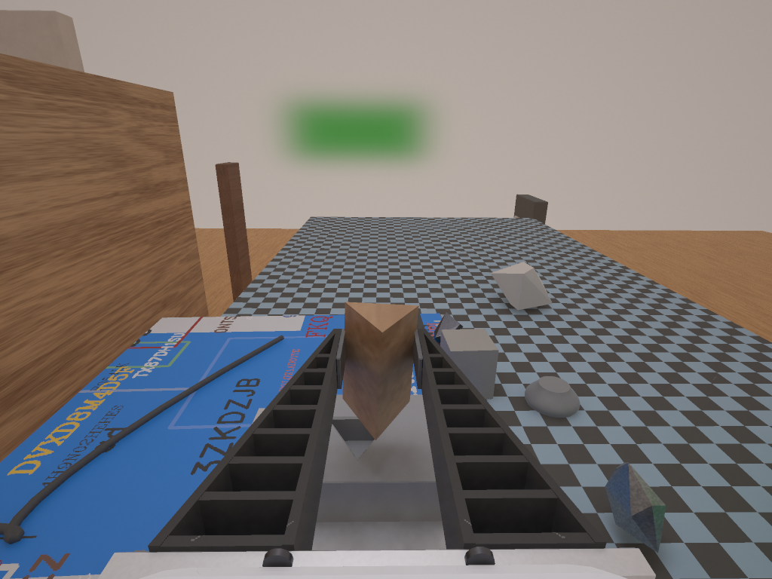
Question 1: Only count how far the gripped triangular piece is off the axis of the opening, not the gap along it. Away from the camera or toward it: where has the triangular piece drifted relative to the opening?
Toward it
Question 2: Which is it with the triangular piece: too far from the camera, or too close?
Too close to the camera, 15.5 mm.
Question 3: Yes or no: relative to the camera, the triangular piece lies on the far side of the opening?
No
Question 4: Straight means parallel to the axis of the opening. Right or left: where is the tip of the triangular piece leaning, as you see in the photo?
left
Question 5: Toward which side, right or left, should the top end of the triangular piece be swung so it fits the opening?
left
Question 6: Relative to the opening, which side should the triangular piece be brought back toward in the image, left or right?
Left
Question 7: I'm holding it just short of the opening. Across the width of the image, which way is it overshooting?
To the right.
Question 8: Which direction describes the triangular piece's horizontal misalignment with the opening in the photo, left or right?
Right
